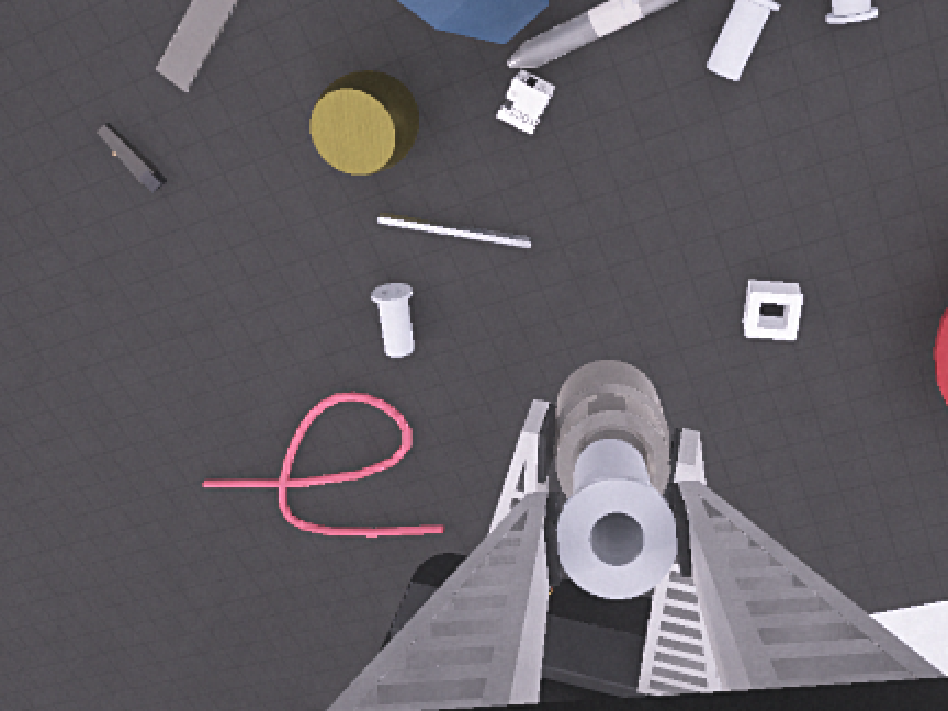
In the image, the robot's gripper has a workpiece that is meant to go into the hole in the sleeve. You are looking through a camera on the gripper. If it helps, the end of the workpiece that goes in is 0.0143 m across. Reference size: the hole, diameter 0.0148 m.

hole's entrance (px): (613, 465)
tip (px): (610, 474)
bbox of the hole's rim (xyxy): [577, 430, 649, 500]
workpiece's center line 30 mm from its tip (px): (616, 533)
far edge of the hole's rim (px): (616, 500)
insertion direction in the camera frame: [0.02, -0.11, 0.99]
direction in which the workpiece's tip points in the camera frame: [0.02, -0.06, 1.00]
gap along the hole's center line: 0.6 cm
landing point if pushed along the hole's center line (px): (609, 462)
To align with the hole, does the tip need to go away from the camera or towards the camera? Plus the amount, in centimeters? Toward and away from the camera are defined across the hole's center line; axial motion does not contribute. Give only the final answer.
away, 0.1 cm
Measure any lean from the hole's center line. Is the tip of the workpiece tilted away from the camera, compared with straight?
Yes
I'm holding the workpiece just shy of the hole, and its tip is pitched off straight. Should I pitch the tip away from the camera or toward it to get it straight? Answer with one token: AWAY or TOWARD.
TOWARD
